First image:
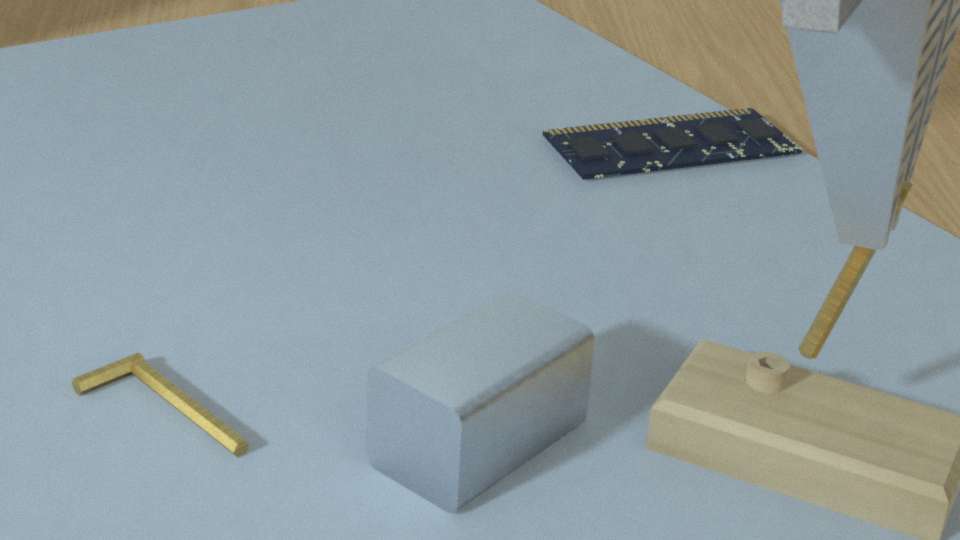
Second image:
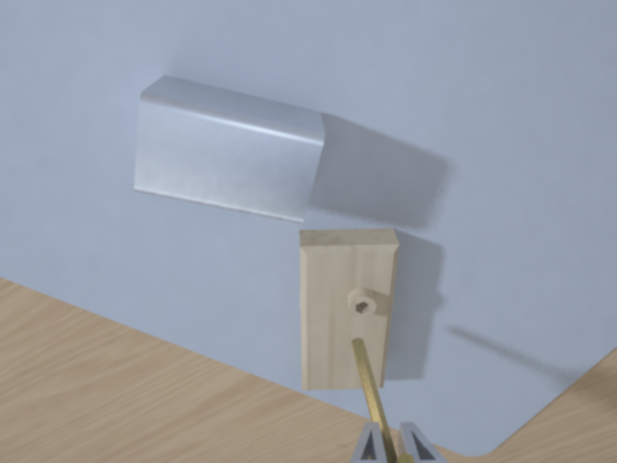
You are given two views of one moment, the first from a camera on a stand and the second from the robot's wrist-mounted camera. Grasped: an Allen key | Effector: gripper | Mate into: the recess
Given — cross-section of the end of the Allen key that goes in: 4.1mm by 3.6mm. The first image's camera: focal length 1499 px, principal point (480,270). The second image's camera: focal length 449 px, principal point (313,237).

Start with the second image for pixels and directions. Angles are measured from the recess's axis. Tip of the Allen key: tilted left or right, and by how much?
Left by 4°
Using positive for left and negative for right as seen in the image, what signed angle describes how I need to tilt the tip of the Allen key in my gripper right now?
-4°
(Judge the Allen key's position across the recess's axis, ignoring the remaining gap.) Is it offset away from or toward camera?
Away
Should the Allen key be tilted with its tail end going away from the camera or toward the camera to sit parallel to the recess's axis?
Toward
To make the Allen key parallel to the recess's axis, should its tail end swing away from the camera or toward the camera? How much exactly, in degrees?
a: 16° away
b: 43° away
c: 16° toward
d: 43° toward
c
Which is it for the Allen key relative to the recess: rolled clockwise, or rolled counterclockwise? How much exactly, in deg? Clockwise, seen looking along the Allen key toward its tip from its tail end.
0°
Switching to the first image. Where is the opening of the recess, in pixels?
(769,362)
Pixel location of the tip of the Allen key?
(806,354)
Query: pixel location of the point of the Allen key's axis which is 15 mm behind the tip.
(839,295)
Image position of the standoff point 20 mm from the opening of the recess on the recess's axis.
(783,281)
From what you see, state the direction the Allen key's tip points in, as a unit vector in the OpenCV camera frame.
[-0.33, 0.82, 0.47]
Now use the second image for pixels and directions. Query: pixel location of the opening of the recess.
(362,307)
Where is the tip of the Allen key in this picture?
(356,340)
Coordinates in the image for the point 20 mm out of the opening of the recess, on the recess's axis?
(372,353)
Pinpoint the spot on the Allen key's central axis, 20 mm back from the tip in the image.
(373,402)
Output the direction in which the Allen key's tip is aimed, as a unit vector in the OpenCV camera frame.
[-0.17, -0.69, 0.70]
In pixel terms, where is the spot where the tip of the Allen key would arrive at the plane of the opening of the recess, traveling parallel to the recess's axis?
(354,327)
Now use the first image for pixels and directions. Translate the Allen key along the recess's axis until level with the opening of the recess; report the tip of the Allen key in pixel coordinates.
(802,378)
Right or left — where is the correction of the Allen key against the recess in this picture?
Left
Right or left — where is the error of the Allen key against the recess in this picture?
Right
